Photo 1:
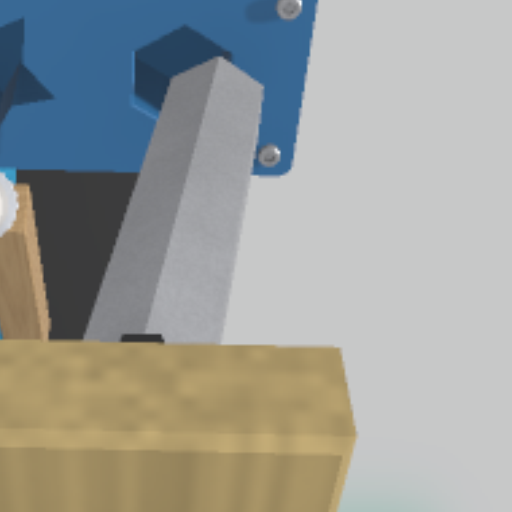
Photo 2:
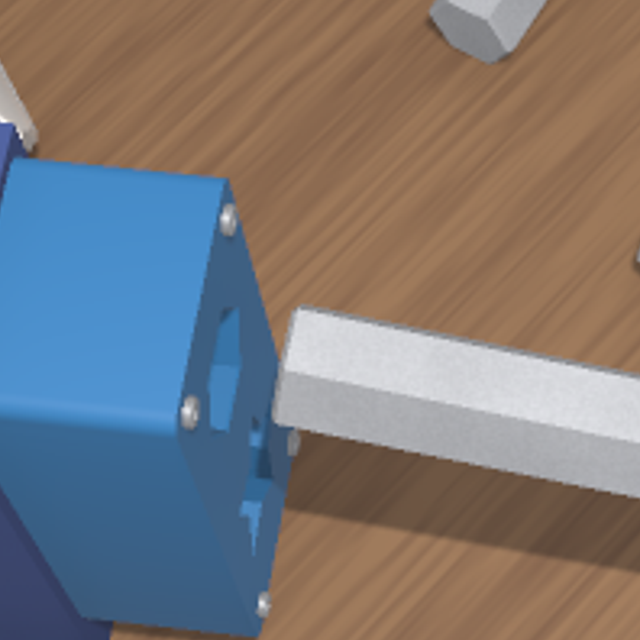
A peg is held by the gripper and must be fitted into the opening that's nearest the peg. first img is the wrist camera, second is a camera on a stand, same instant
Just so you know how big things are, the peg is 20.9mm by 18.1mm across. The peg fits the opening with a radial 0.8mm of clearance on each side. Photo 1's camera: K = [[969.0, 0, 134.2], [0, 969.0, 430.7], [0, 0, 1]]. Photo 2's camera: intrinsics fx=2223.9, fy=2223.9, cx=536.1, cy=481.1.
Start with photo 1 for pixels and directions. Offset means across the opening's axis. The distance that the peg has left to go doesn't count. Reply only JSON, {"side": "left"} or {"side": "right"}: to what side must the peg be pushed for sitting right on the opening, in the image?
{"side": "left"}
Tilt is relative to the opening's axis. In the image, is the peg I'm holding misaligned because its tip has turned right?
Yes
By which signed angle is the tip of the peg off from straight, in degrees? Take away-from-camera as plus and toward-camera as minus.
+3.1°
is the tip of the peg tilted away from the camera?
yes
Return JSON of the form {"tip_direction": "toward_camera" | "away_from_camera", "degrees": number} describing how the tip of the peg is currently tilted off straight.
{"tip_direction": "away_from_camera", "degrees": 3.1}
